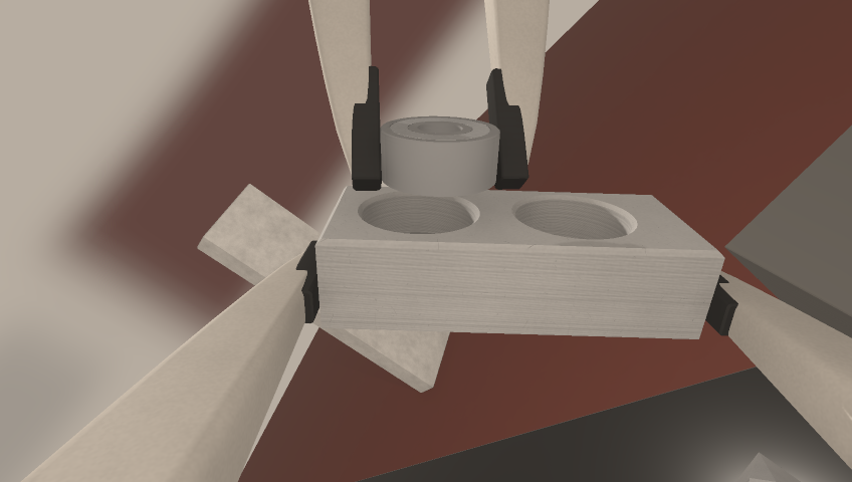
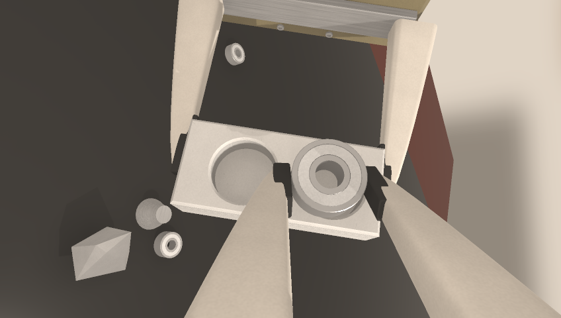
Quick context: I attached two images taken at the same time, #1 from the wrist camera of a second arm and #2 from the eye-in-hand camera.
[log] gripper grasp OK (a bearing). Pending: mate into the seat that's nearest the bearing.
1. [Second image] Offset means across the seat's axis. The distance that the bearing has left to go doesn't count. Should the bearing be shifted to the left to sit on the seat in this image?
No
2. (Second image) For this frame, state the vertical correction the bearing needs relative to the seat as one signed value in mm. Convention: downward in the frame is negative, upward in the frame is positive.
+1.5 mm
